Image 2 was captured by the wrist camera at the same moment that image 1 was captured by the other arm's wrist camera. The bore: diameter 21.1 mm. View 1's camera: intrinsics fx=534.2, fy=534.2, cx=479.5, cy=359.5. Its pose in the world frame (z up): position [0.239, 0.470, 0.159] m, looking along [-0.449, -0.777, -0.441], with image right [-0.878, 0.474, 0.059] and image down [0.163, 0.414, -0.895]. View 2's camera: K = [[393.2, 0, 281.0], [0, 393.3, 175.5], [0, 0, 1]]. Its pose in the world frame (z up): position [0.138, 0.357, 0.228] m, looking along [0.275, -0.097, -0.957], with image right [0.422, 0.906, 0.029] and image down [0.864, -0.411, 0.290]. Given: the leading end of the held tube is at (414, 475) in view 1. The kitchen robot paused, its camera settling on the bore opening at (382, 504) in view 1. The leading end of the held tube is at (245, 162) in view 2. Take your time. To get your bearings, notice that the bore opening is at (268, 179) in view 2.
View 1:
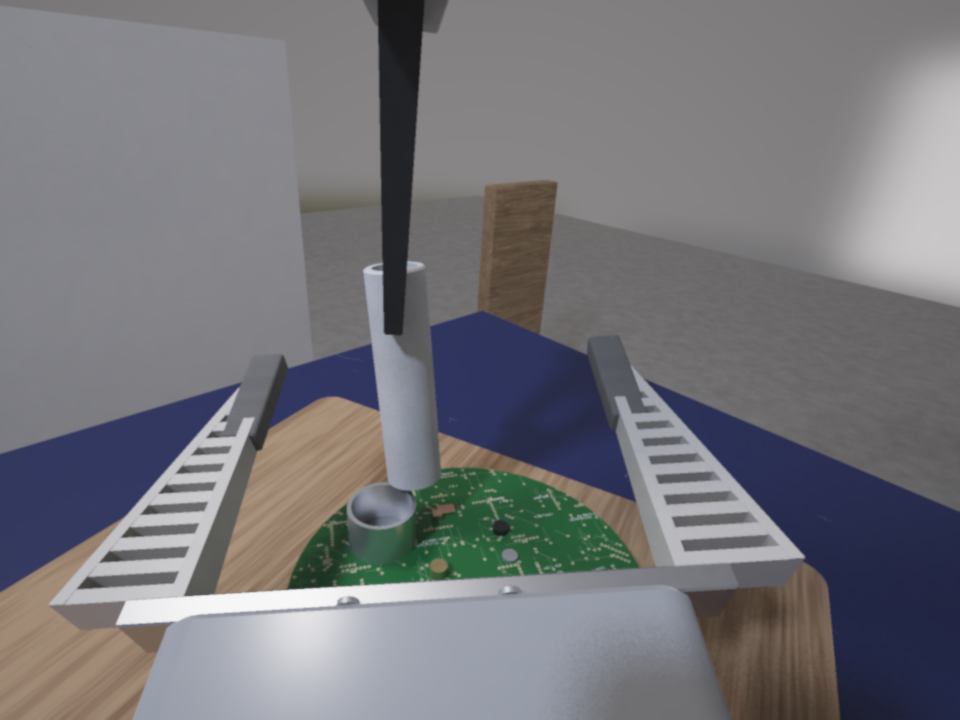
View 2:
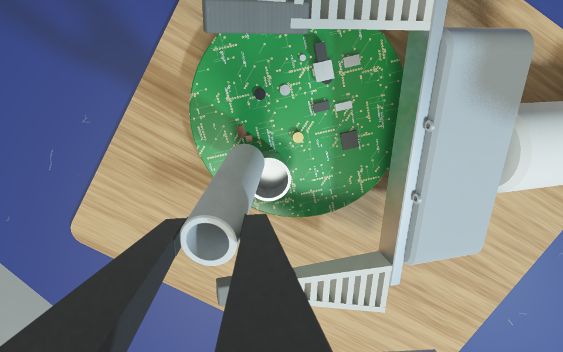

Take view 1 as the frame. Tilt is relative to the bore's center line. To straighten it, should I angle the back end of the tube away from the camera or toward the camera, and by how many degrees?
Toward the camera, 7 degrees
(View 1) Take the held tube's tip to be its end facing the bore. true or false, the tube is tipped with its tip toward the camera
true
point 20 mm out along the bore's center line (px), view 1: (380, 457)
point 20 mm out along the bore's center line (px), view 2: (268, 192)
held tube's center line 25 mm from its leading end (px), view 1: (408, 413)
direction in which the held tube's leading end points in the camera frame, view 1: [0.04, 0.94, 0.35]
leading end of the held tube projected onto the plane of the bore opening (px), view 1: (414, 483)
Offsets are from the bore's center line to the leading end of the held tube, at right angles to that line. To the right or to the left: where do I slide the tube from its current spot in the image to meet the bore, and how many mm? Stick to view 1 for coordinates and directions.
To the left, 11.7 mm
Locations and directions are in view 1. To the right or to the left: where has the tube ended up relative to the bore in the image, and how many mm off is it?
To the right, 11.7 mm
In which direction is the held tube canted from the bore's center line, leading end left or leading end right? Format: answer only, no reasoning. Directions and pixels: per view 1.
right
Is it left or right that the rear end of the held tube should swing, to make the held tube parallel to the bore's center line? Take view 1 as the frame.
right
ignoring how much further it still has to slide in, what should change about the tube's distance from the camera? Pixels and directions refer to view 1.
make it closer
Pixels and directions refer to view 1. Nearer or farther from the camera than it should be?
farther
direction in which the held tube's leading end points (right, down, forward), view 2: [0.08, -0.38, 0.92]
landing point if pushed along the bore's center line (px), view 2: (246, 160)
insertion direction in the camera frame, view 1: [-0.06, 0.90, 0.44]
